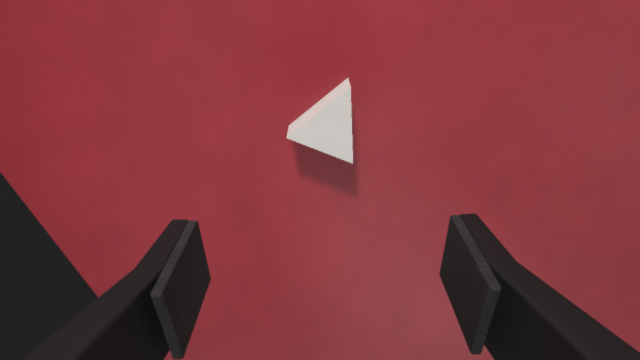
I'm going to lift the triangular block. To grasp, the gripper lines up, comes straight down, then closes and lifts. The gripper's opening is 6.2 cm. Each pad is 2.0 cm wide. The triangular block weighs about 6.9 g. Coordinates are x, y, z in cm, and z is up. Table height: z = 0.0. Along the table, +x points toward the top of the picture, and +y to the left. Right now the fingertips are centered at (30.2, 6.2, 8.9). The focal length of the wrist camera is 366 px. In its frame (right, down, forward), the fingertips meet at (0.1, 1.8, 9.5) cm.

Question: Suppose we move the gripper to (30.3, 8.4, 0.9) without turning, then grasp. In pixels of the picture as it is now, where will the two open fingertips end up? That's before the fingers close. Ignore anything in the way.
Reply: (204, 130) and (342, 127)

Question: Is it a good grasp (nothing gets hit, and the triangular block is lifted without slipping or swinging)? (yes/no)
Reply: no

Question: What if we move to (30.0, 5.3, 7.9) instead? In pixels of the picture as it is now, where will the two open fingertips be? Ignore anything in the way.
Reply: (247, 230) and (462, 226)

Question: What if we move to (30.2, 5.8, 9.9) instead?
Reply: (213, 275) and (473, 270)

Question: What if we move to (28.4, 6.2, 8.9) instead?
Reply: (215, 300) and (433, 296)

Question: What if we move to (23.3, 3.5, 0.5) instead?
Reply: (315, 245) and (427, 243)

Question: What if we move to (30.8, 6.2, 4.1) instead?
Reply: (238, 150) and (407, 147)

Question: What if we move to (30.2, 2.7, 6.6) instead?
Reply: (336, 201) and (533, 197)

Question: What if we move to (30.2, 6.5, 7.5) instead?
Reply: (209, 217) and (419, 212)
